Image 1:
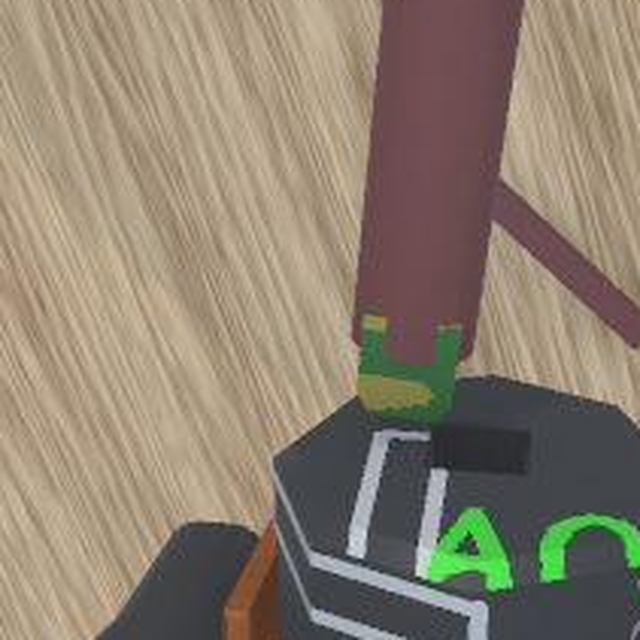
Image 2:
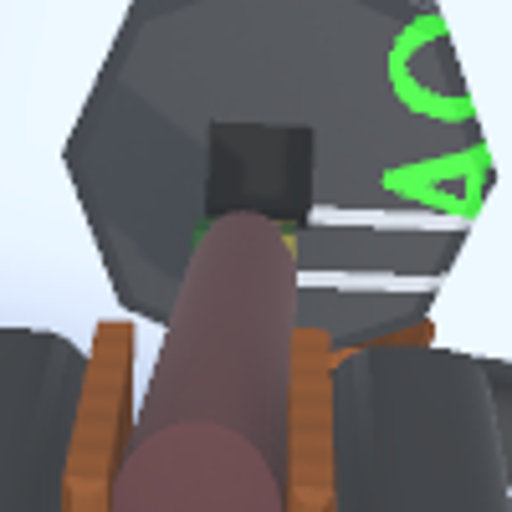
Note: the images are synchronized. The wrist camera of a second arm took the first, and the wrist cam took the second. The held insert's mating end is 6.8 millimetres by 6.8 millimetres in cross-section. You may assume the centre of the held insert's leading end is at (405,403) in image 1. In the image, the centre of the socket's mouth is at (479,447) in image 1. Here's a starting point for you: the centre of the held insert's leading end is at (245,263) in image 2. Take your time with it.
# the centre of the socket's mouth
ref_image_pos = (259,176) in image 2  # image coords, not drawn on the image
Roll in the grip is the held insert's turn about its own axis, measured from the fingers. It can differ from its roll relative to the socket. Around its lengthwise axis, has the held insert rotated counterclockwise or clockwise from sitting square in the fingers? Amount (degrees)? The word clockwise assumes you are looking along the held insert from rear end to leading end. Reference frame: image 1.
0°

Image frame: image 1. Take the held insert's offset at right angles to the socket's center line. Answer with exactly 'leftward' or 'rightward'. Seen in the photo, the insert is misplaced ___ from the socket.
leftward

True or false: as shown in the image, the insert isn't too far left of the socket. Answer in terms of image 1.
False
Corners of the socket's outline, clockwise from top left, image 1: (435,422), (527,428), (525,474), (427,467)
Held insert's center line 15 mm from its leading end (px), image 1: (428,208)
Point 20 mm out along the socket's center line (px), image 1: (494,187)
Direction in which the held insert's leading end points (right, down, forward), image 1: [-0.15, 0.86, 0.49]
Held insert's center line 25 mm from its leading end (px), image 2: (231,334)
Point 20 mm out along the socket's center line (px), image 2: (256,245)
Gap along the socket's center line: 3 mm
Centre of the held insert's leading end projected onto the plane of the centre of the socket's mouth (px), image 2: (246,252)
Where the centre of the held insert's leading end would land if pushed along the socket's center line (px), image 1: (404,437)
